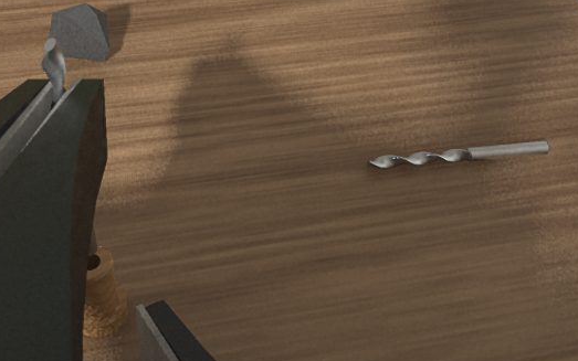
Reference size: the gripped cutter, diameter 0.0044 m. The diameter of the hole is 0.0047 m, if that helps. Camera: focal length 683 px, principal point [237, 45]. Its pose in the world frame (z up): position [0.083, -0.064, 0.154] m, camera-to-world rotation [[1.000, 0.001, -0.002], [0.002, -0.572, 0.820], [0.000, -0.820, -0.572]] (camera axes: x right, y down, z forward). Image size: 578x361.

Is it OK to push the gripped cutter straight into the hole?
Yes. It's lined up and straight, so push it straight in.
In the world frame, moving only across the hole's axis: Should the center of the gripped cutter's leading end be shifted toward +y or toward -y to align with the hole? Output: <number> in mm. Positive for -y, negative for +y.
0
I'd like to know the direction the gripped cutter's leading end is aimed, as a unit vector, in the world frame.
[0.00, 0.00, -1.00]
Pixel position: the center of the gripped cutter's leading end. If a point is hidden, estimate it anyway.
[88, 250]
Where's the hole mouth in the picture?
[90, 262]
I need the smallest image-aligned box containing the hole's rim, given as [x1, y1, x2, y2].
[80, 253, 100, 270]
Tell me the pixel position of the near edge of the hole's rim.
[92, 270]
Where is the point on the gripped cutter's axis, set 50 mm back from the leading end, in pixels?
[56, 80]
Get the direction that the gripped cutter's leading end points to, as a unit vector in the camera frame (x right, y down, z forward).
[0.00, 0.82, 0.57]
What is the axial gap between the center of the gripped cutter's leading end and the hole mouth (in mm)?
4 mm
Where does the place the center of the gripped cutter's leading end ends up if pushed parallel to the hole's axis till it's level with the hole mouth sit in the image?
[90, 261]
